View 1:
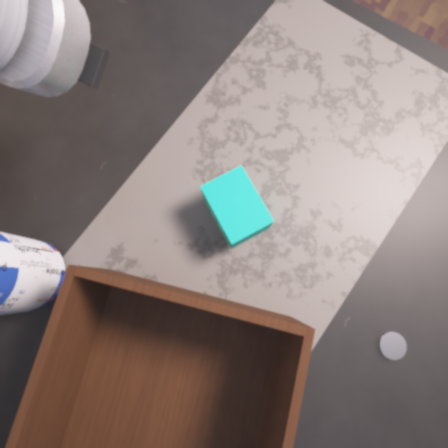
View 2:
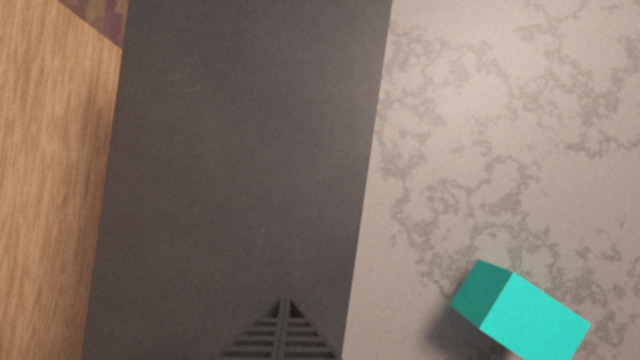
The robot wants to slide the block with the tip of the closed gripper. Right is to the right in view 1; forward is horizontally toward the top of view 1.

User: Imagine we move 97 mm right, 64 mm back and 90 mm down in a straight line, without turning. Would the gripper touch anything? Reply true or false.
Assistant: true
